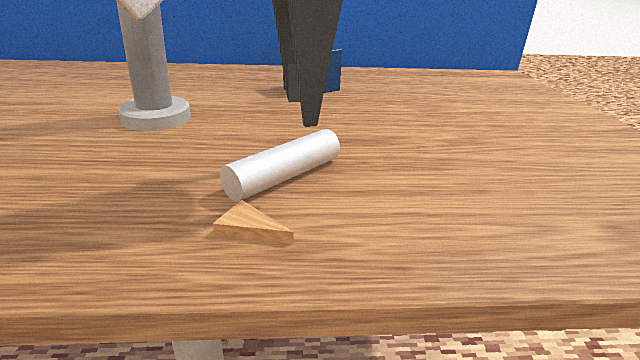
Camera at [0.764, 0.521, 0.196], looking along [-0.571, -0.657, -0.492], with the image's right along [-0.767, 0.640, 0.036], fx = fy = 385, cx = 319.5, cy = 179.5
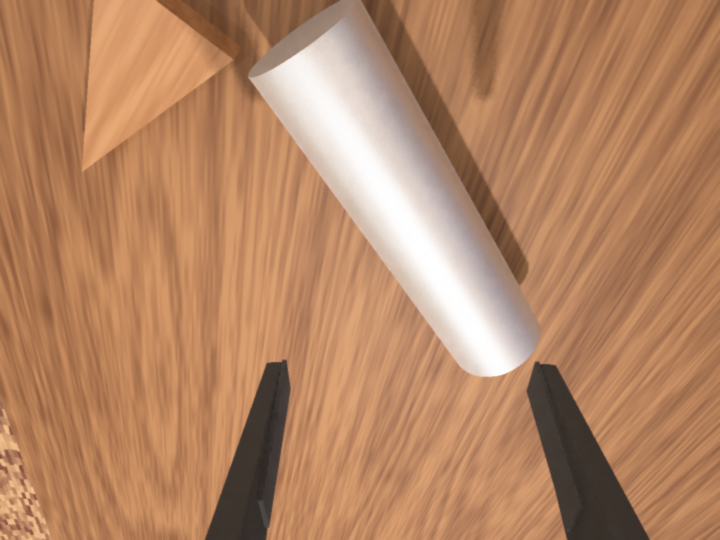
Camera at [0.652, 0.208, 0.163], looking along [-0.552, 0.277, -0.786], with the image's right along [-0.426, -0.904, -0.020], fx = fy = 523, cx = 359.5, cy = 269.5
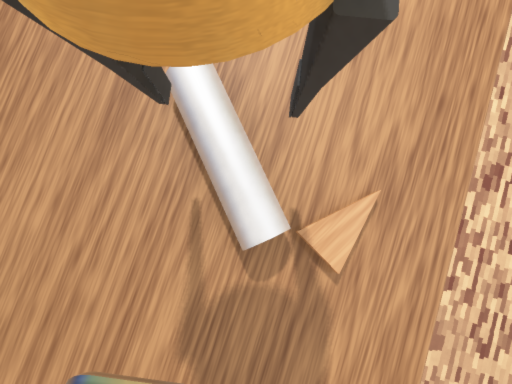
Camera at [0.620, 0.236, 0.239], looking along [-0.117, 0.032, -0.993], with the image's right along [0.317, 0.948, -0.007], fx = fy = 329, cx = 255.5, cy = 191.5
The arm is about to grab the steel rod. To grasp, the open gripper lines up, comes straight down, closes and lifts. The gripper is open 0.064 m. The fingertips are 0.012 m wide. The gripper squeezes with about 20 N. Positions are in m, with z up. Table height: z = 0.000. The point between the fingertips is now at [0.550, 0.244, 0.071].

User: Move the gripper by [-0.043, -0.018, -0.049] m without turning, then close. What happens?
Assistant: It slips out of the fingers as they lift.

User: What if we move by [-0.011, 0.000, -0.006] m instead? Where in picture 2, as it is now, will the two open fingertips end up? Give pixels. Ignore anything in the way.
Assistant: [310, 380] and [534, 382]

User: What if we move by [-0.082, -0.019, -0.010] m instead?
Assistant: [452, 475] and [633, 478]

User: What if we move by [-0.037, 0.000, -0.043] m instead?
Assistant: [353, 345] and [527, 346]

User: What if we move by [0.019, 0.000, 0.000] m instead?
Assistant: [251, 328] and [511, 330]

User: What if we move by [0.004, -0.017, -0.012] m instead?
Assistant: [343, 313] and [580, 315]

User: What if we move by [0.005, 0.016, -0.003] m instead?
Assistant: [231, 372] and [465, 374]

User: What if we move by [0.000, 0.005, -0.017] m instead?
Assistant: [282, 332] and [500, 334]
